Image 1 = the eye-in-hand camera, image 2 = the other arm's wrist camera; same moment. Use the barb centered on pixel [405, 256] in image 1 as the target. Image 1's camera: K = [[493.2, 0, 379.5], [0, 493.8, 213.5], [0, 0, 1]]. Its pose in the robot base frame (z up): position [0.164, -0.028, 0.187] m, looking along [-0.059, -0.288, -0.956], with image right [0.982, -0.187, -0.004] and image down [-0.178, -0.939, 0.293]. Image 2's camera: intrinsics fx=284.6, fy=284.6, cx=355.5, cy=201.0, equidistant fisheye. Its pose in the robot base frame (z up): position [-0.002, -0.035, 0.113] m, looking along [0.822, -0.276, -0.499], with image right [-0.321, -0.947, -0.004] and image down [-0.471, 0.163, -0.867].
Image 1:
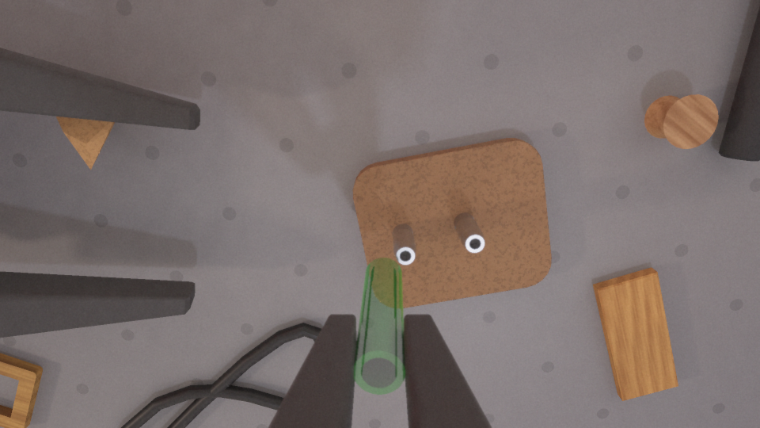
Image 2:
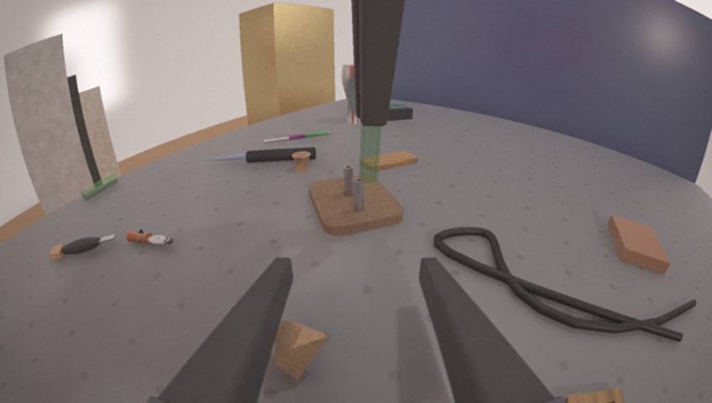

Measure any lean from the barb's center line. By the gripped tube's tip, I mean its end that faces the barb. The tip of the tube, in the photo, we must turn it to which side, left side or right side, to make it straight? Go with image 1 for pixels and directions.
left
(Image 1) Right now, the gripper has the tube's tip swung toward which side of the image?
Right
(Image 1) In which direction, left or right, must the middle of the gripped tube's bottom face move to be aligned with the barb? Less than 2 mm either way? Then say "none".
right
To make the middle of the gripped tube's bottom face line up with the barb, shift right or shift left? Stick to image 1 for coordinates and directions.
right
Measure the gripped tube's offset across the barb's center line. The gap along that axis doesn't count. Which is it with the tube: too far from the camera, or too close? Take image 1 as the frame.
Too far from the camera, 4.3 mm.
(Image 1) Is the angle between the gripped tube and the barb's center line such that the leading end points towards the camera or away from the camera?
towards
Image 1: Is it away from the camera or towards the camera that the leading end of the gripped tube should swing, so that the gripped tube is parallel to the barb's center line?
away
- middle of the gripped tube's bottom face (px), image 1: [383, 273]
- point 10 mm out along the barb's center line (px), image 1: [406, 267]
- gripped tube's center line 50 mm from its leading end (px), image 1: [379, 366]
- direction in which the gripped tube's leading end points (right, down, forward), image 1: [0.03, -0.33, 0.94]
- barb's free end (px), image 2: [359, 180]
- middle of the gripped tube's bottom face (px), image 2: [368, 179]
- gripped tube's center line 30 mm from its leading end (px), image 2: [371, 134]
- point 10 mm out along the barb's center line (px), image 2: [359, 166]
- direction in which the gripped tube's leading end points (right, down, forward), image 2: [-0.04, 0.86, 0.51]
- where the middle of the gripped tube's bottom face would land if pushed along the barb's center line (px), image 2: [368, 184]
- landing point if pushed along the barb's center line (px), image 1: [383, 269]
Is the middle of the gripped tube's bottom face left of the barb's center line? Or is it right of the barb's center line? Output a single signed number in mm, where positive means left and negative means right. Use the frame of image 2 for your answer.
-6.0
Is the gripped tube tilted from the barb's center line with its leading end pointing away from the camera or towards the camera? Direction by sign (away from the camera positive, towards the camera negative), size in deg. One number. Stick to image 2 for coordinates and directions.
1
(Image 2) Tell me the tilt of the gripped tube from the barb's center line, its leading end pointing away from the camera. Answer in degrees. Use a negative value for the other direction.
1
